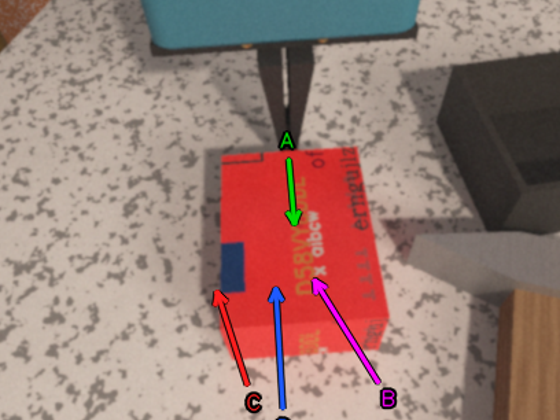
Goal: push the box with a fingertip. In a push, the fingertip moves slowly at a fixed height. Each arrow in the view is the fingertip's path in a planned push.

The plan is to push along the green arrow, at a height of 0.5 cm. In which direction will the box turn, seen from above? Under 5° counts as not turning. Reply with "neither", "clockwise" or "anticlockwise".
neither
